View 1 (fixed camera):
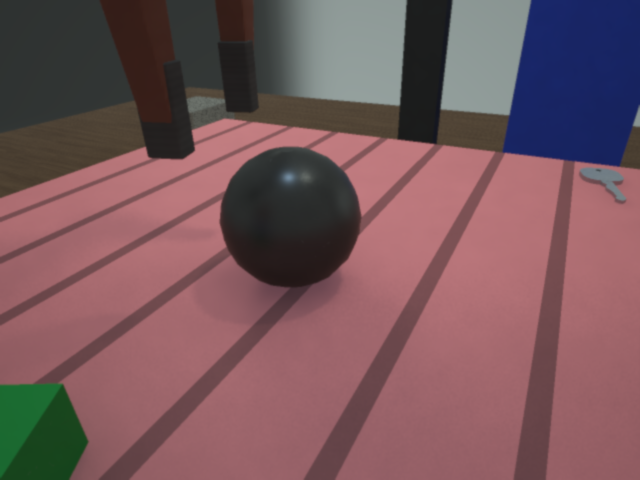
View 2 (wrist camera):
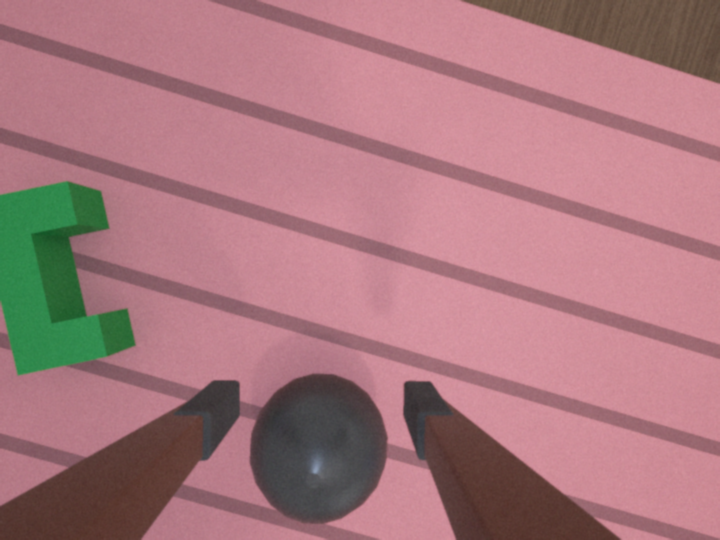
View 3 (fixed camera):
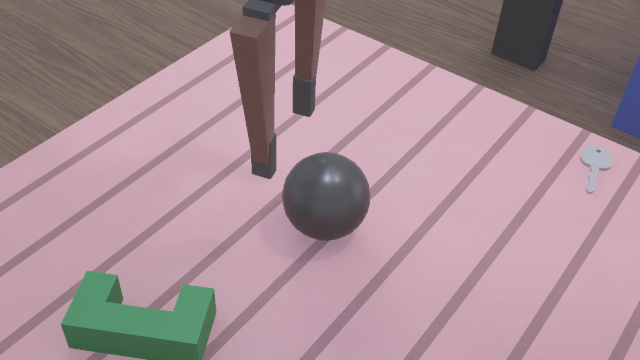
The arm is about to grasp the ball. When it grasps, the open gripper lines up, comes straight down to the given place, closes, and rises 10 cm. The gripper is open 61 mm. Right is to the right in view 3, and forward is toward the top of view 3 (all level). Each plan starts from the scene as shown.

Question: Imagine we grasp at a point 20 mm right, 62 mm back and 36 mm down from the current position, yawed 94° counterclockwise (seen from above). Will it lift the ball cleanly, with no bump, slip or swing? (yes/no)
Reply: no

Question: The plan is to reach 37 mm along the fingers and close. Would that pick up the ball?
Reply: No.

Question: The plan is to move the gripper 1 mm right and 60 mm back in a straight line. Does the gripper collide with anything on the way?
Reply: No.

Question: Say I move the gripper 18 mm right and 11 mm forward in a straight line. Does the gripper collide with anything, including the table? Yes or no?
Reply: No

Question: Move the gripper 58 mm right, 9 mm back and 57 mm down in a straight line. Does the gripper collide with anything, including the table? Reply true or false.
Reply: true
